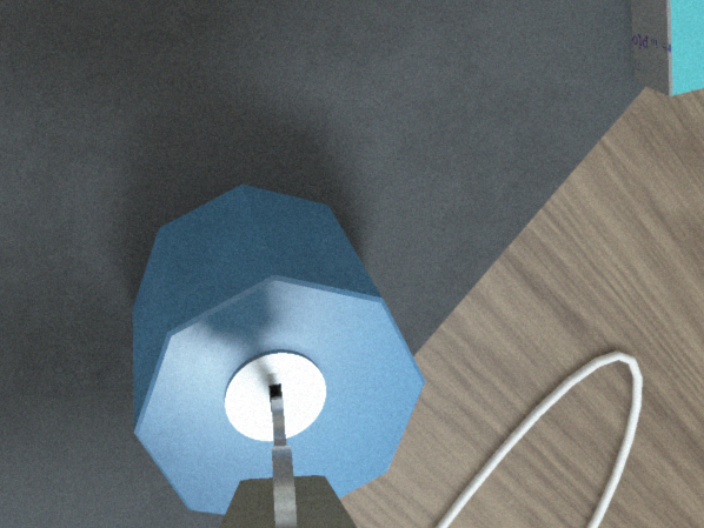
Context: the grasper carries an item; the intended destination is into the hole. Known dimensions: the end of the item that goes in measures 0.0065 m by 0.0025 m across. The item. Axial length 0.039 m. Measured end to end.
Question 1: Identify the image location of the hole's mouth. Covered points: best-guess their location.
(276, 397)

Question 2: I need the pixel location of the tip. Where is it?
(277, 400)

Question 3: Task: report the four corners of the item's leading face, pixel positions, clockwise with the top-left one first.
(271, 397), (282, 396), (283, 404), (271, 405)

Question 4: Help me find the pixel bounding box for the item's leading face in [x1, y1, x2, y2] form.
[271, 396, 283, 405]

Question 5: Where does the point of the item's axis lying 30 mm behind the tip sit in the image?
(284, 518)

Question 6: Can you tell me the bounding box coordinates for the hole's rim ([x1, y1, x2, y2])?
[268, 383, 283, 412]

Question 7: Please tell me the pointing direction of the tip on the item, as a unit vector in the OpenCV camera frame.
[-0.04, -0.29, 0.96]

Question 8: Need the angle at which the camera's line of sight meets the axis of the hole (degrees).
39.1°

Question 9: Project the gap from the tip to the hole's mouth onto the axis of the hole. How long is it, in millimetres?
1.7 mm

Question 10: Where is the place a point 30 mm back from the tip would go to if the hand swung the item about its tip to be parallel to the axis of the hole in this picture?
(308, 514)

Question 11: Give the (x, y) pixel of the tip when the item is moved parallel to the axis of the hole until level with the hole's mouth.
(275, 395)

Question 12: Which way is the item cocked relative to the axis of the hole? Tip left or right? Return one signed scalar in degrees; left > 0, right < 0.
-7.9

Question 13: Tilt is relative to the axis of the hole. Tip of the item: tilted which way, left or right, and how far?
7.9° to the right

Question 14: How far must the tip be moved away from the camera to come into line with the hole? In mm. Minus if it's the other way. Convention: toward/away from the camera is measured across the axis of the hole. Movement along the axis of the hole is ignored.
0.6

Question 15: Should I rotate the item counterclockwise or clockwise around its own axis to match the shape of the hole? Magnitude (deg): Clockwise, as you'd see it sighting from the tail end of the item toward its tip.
counterclockwise, 1.7°
